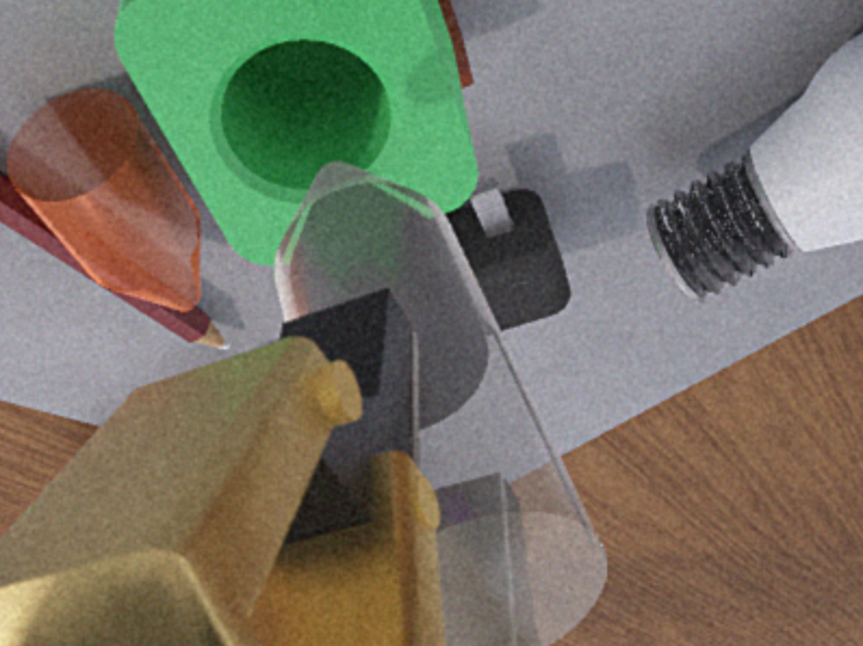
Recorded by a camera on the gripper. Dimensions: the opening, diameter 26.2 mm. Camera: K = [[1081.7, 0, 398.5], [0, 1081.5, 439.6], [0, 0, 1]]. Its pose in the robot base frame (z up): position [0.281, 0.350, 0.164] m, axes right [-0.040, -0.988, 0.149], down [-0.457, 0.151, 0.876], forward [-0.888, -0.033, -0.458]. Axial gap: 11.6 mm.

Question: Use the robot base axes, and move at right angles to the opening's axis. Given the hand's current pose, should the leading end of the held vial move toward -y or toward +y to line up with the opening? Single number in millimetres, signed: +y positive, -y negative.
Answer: 3.9
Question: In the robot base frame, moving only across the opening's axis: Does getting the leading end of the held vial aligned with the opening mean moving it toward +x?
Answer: yes
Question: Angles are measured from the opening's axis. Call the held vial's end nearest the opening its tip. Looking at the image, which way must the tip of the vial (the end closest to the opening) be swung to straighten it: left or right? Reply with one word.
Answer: right
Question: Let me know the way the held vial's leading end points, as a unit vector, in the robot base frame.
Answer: [-0.30, 0.09, -0.95]
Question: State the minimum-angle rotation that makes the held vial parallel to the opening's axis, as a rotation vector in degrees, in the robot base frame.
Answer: [-9, -4, 2]
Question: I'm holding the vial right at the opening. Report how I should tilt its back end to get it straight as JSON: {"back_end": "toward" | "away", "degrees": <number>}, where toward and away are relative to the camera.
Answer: {"back_end": "away", "degrees": 4}
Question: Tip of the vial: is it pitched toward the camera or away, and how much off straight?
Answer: Away, 4°
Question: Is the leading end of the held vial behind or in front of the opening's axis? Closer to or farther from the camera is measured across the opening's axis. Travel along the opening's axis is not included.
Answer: behind
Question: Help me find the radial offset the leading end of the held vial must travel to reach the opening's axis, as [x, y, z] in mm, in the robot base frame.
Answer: [2.3, 3.9, -0.8]
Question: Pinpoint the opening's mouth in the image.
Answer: (306, 125)
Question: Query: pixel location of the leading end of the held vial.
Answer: (336, 180)
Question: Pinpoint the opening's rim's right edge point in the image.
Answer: (392, 123)
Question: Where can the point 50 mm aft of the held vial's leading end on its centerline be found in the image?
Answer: (414, 401)
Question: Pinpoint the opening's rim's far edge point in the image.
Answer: (310, 196)
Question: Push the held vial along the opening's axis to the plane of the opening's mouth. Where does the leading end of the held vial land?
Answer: (333, 136)
